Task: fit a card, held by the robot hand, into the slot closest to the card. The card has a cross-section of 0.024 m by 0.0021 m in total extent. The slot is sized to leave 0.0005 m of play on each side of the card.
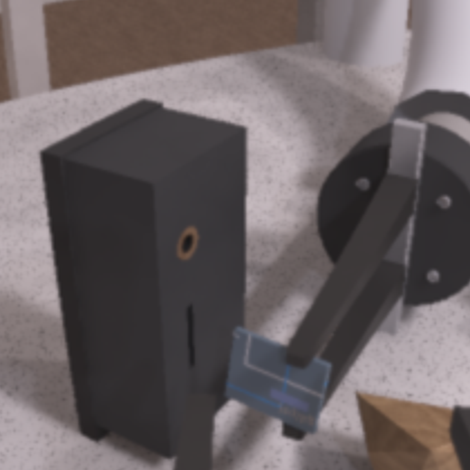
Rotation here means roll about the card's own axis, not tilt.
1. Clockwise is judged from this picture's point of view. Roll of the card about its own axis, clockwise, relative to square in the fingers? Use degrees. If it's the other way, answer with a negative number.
11
